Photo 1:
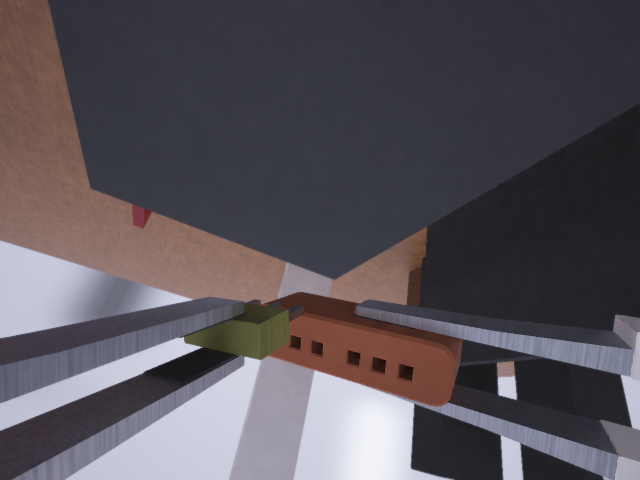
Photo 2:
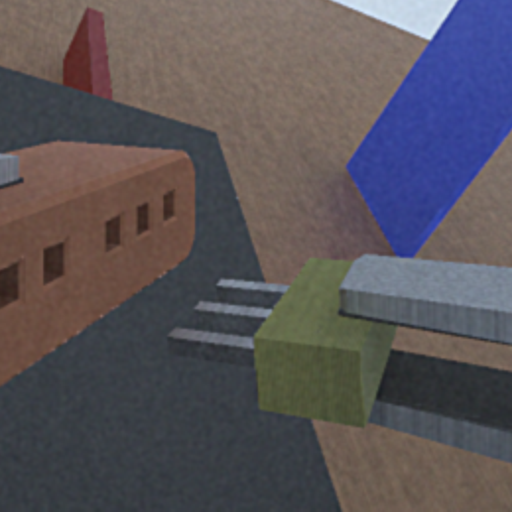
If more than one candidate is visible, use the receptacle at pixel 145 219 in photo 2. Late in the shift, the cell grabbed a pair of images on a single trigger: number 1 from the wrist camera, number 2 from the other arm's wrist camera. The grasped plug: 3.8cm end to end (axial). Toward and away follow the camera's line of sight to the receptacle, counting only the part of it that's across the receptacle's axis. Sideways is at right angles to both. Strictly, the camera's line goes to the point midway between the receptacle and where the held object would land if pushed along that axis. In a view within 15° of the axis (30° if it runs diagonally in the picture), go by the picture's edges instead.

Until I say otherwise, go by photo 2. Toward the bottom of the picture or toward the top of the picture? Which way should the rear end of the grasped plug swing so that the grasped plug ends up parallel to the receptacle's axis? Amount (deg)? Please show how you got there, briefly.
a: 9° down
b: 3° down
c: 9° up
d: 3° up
Leading end at (197, 313)
30 mm back along its center line: (338, 330)
If it were straight, that would be at (338, 340)
The difference has a component of 9.5 px toward the top of the picture
At about 5.6 px/mm, that's 9.5 / 5.6 = 1.7 mm
Its rear end leans asin(1.7 / 30) = 3° that way, so its leading end points toward the bottom of the picture
Final answer: b
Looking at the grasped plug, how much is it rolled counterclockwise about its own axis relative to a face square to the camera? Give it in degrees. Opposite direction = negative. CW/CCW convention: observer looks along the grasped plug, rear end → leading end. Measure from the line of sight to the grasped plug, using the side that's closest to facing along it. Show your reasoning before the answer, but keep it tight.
Across its leading end, its midline runs from (197, 305) to (198, 321)
Square to the camera, that would run from (198, 304) to (196, 322)
So it's rolled about 27° counterclockwise
Final answer: 27
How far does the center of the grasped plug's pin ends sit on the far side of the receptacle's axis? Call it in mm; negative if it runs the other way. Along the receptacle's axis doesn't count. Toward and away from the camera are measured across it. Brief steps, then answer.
Photo 2: leading end at (197, 313), receptacle at (145, 219)
Photo 1: leading end at (278, 306), receptacle at (294, 342)
Let g be the gap along the axis, d the offset away from photo 2's camera, and s the offset downward in photo 2
s ≈ 16.9 mm
In photo 2 it looks 13.8 mm out along the axis: 0.88 g + 0.47 d - 0.03 s = 13.8
In photo 1 it looks -18.1 mm across the axis (down is positive): -0.86 d - 0.51 s = -18.1
Solving: g = 10.4 mm, d = 11.0 mm
Final answer: 11.0
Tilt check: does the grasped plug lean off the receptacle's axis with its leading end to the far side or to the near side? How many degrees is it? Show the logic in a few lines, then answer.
Leading end at (197, 313)
30 mm back along its center line: (338, 330)
If it were straight, that would be at (338, 340)
The difference has a component of 0.8 px to the near side
At about 1.13 px/mm, that's 0.8 / 1.13 = 0.7 mm
Its rear end leans asin(0.7 / 30) = 1° that way, so its leading end points to the far side
Final answer: 1° to the far side
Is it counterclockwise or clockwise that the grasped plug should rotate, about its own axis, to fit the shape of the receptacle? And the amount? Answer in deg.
4° clockwise
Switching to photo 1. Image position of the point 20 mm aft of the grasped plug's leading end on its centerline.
(250, 319)
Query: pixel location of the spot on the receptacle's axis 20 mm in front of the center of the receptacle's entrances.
(270, 356)
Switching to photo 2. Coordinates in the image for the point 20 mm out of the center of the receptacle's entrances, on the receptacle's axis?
(232, 231)
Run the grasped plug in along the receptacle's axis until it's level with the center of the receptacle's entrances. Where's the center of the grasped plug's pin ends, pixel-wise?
(154, 305)
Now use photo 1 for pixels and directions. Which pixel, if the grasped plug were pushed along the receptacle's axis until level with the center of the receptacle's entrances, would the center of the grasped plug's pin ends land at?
(290, 301)
